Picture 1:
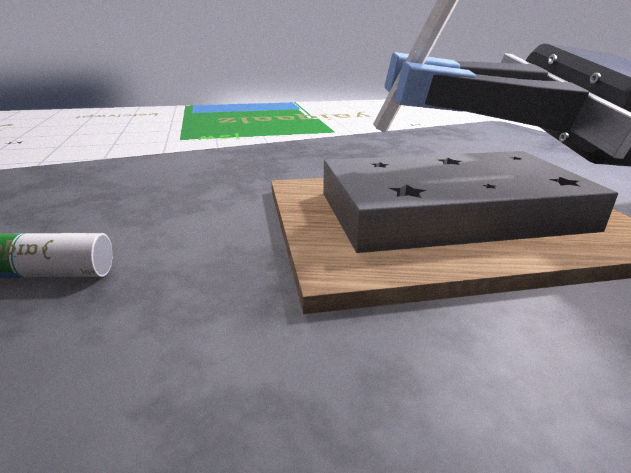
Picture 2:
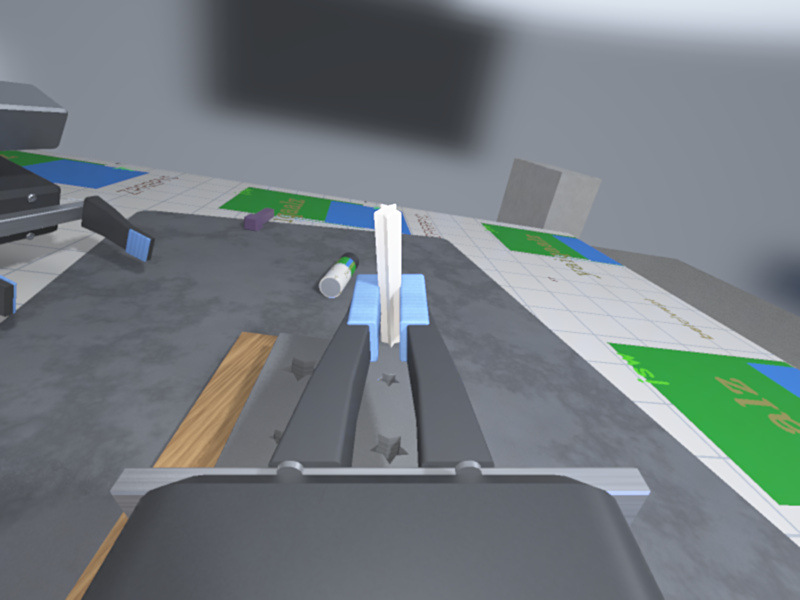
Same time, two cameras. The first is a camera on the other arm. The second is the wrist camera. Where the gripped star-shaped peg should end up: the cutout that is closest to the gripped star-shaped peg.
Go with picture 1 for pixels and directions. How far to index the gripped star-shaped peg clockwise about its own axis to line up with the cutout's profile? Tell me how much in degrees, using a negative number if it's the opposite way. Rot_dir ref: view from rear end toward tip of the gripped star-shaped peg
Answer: 0

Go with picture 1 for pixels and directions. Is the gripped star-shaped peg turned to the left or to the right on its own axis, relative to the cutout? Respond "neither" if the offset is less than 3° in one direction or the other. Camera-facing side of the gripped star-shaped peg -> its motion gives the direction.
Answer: neither

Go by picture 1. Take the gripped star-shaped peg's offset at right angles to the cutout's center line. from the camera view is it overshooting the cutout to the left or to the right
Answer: to the left

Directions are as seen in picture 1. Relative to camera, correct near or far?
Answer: Far

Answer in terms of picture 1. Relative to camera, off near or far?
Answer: Near

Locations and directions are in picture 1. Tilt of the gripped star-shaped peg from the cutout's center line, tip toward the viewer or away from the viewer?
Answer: away

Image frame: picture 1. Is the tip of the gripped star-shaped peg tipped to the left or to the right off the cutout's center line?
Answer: left

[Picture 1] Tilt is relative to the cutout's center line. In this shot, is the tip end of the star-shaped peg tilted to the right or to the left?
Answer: It's tilted to the left.

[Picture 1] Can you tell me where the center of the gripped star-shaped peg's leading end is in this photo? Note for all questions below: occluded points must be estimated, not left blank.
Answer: [379, 129]

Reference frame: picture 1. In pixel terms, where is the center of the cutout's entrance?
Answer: [379, 164]

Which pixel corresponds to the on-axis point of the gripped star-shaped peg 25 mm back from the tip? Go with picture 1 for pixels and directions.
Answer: [404, 83]

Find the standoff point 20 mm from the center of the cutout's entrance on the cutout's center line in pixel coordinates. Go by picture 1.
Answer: [382, 127]

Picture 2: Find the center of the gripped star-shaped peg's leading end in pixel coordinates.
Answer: [391, 340]

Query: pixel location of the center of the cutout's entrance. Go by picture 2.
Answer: [388, 378]

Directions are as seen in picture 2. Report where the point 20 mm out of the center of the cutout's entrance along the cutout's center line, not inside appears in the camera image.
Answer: [395, 342]

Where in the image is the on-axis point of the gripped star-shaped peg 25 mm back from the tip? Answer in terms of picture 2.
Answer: [390, 302]

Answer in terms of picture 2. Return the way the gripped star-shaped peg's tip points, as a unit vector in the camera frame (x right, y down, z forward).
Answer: [0.00, 0.68, 0.73]

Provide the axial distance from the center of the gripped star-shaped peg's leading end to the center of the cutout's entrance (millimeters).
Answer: 20

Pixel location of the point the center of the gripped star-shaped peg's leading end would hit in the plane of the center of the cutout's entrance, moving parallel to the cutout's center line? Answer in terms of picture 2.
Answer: [384, 375]

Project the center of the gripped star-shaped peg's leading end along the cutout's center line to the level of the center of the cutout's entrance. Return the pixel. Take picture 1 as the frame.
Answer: [376, 166]

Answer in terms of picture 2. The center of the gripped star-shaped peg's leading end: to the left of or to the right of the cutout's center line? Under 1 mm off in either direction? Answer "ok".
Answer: left

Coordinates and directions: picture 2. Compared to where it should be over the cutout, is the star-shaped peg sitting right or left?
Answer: left

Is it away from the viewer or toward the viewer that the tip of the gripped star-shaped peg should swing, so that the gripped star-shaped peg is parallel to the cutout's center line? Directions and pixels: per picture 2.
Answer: toward

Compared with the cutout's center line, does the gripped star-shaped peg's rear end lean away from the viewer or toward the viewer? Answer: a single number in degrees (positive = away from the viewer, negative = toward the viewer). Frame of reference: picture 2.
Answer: -23
